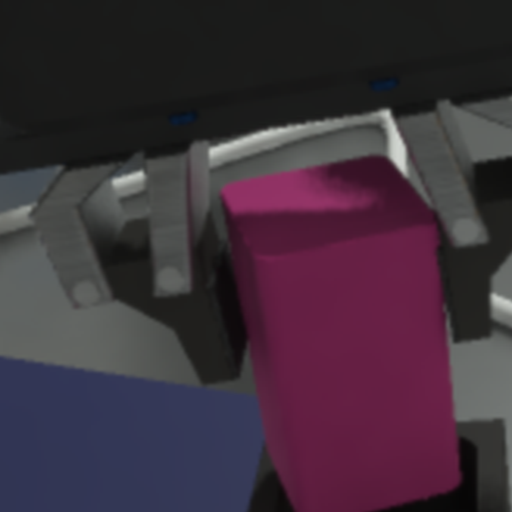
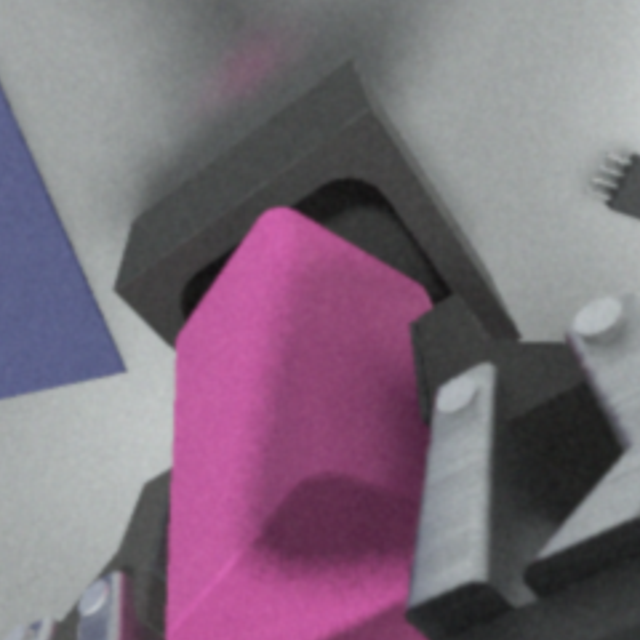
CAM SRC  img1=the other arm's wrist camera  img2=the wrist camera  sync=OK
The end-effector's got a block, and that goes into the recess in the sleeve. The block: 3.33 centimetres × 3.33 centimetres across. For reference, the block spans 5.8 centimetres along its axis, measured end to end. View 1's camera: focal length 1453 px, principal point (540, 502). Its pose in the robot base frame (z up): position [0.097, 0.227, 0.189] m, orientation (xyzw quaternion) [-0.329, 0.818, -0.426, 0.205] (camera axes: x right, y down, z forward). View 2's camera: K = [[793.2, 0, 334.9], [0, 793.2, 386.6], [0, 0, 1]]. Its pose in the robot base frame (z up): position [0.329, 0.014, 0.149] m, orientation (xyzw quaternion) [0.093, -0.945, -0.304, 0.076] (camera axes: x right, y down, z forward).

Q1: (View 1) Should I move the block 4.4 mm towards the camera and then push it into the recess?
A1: Not yet. Tilt the block's back end 4° away from the camera, pivoting on its tip. Twist it 20° clockwise, as seen from its back end. Then make that move, and guide it straight in.
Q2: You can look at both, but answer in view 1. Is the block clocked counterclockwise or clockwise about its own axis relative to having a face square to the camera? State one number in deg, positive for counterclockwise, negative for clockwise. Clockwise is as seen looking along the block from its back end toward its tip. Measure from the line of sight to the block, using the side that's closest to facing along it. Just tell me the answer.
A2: 12
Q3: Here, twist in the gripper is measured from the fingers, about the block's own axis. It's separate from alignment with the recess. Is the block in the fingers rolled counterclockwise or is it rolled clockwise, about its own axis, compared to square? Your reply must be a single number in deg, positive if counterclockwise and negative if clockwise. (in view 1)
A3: 17
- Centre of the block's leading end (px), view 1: (362, 464)
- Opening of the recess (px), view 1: (377, 490)
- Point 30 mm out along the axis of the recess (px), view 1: (359, 360)
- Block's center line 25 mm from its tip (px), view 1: (347, 360)
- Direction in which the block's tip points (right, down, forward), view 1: [0.04, 0.79, 0.61]
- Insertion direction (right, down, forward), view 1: [0.05, 0.83, 0.55]
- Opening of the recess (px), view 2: (327, 316)
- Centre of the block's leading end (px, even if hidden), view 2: (301, 322)
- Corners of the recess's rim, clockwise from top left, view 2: (160, 297), (360, 158), (482, 334), (301, 441)
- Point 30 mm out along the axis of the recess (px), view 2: (343, 422)
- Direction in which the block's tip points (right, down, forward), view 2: [-0.14, -0.62, 0.77]
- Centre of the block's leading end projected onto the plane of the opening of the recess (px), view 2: (300, 310)
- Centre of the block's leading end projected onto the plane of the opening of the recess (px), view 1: (364, 480)
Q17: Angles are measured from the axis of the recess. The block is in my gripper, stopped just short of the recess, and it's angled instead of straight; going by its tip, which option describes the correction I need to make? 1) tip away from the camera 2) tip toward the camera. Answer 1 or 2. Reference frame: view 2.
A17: 1
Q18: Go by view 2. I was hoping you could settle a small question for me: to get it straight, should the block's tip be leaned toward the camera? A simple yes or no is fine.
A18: No
